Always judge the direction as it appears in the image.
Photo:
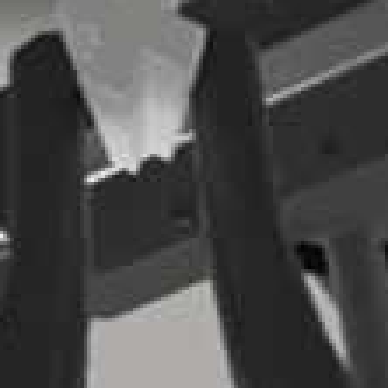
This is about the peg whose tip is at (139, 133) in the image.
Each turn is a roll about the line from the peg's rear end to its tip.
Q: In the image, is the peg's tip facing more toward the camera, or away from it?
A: away
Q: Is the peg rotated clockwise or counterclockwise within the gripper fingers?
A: clockwise
